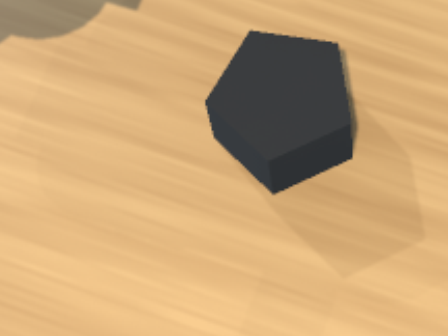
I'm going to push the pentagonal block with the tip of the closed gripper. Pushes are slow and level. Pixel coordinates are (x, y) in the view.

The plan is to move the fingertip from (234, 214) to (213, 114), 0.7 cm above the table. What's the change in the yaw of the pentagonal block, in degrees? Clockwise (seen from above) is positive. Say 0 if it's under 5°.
35
